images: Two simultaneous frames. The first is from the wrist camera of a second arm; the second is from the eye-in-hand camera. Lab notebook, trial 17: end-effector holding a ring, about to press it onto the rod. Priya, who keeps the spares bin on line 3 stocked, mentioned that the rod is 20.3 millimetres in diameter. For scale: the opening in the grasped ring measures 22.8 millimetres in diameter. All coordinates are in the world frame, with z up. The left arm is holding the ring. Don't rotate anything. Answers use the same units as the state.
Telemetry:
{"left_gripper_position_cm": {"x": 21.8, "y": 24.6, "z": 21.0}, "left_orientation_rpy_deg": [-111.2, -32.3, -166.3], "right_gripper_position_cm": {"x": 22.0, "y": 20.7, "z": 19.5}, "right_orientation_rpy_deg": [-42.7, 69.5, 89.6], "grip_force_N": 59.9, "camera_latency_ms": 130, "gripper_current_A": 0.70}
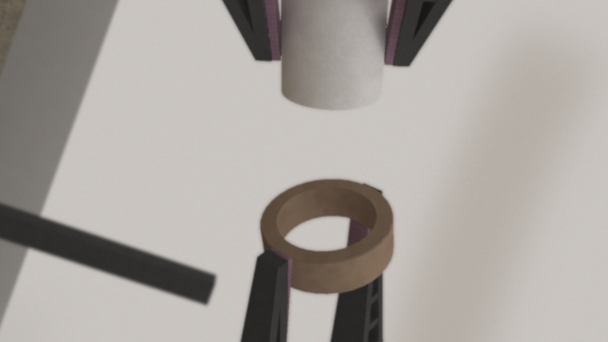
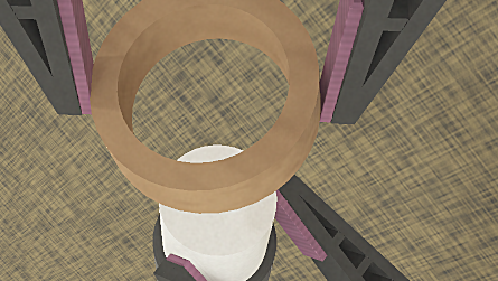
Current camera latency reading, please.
130 ms
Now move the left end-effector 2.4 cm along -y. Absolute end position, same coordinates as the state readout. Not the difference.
{"x": 21.8, "y": 22.2, "z": 21.0}
